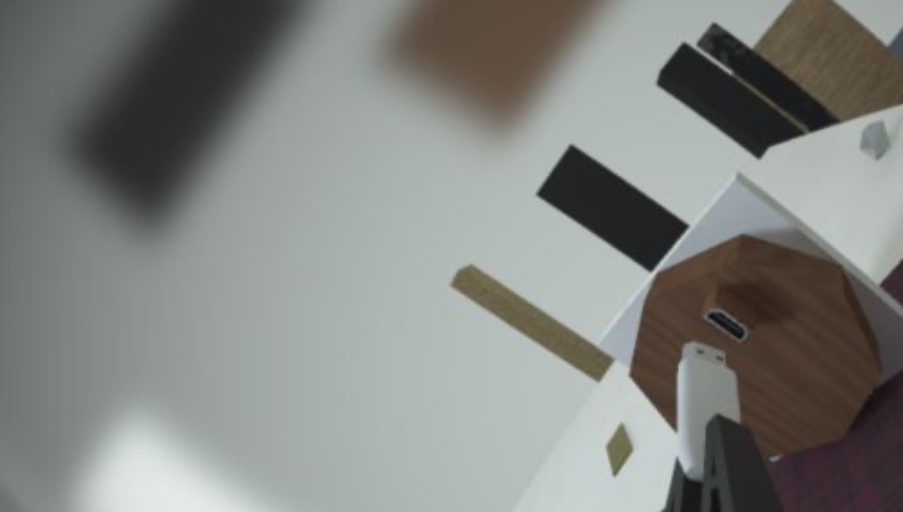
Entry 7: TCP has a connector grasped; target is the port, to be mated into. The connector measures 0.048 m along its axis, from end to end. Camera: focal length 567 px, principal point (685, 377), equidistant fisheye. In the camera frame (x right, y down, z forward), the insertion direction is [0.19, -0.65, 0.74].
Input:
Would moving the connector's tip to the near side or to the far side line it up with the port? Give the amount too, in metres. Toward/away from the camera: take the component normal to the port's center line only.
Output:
far side, 0.0062 m
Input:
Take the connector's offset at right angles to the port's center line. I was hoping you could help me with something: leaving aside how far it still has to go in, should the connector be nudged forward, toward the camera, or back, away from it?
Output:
back
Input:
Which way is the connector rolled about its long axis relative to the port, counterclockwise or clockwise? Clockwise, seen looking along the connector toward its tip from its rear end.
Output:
counterclockwise
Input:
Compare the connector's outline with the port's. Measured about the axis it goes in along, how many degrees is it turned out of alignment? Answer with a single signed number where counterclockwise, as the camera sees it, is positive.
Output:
+12 degrees
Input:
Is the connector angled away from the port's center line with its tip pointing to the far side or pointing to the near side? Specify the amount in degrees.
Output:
far side, 2°
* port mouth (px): (727, 324)
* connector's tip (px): (706, 351)
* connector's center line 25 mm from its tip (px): (709, 410)
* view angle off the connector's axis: 39°
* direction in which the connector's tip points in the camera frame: [0.00, -0.66, 0.75]
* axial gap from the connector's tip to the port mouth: 0.0243 m
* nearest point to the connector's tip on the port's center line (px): (717, 370)
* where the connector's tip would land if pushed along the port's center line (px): (718, 306)
